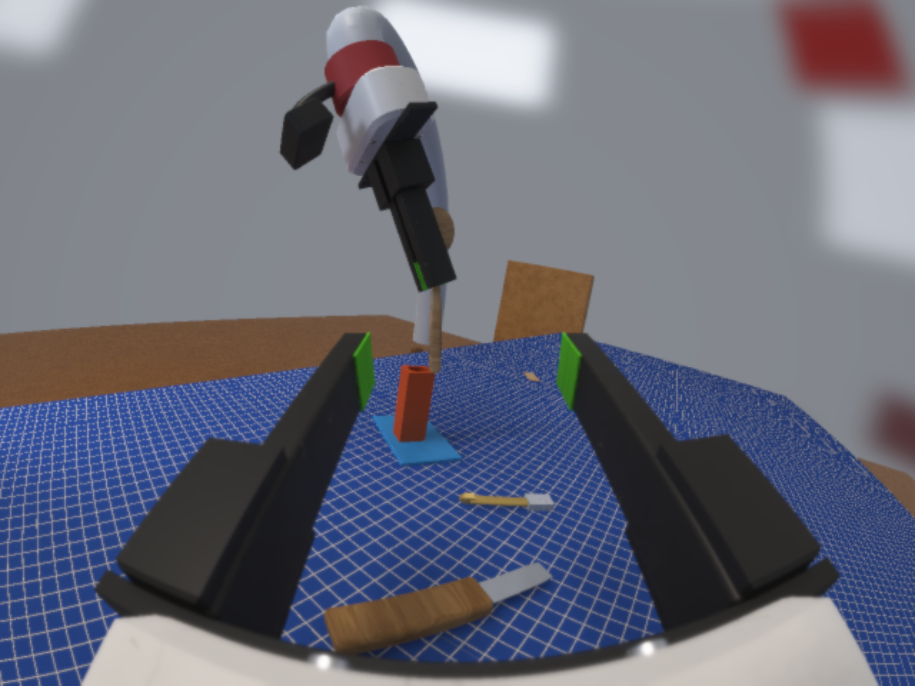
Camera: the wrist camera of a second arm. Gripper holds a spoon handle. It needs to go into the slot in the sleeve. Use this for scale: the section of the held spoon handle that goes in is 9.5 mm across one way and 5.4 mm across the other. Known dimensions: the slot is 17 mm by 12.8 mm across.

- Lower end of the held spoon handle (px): x=435, y=372
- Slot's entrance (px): x=418, y=369
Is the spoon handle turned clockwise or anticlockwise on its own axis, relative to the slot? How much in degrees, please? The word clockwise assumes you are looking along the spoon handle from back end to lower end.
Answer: Can't tell exactly from this view: somewhere between 47 deg clockwise and 7 deg anticlockwise. A closer look or another angle would help.
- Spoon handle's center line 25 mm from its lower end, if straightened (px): x=440, y=341
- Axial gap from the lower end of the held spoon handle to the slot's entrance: 1 mm
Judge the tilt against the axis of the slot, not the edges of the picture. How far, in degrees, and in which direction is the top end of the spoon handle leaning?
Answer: 8° to the left
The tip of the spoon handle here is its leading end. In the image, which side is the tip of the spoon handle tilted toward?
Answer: Right
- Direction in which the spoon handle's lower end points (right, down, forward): [-0.01, 1.00, -0.05]
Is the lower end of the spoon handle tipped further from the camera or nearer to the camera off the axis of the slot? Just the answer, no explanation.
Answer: Nearer
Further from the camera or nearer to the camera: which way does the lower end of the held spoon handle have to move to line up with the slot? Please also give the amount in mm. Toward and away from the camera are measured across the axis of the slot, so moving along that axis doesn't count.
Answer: Can't tell exactly from this view: somewhere between 5 mm nearer and 12 mm further. I'd look again from closer, or from another side.
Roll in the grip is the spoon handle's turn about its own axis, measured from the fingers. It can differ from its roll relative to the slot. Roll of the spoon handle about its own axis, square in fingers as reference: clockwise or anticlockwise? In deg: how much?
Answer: Hard to tell from this view: somewhere between 37 deg clockwise and 17 deg anticlockwise. I'd look again from closer, or from another side.
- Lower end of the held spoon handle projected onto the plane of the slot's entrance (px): x=434, y=373
